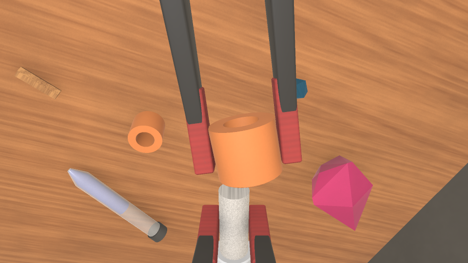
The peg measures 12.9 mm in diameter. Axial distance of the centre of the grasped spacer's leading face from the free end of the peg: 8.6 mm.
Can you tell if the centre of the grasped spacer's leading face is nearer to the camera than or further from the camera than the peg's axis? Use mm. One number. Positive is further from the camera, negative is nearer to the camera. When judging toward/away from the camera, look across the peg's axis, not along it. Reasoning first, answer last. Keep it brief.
Leading end at (250, 172), peg at (233, 190)
Gap along the axis ≈ 8.6 mm
Pushed straight on, it lands at (250, 190)
Its miss has a component of 0.2 px nearer to the camera
Scale that way ≈ 1.4 px/mm
Offset = 0.2 / 1.4 = 0.1 mm
Answer: -0.1
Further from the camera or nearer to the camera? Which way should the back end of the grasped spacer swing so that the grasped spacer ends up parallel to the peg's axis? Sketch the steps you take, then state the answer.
If it were straight, the grasped spacer would be seen about 58° from end-on
It's seen about 66° from end-on
Its back end leans 66 - 58 = 8° further from the camera, so its leading end points nearer to the camera
Answer: nearer
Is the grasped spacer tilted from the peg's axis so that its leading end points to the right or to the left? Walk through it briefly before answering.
Leading end at (250, 172)
20 mm back along its center line: (241, 125)
If it were straight, that would be at (251, 127)
The difference has a component of 9.9 px to the left
At about 2.64 px/mm, that's 9.9 / 2.64 = 3.8 mm
Its back end leans asin(3.8 / 20) = 11° that way, so its leading end points to the right
Answer: right
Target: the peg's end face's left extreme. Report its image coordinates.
(218, 189)
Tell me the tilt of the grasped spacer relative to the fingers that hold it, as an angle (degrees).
5 deg
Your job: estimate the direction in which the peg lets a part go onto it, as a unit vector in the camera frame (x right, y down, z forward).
[0.00, 0.91, 0.41]
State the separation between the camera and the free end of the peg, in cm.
13.0 cm
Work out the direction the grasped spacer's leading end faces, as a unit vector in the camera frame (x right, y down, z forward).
[0.18, 0.94, 0.27]
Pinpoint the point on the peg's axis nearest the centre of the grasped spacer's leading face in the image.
(233, 172)
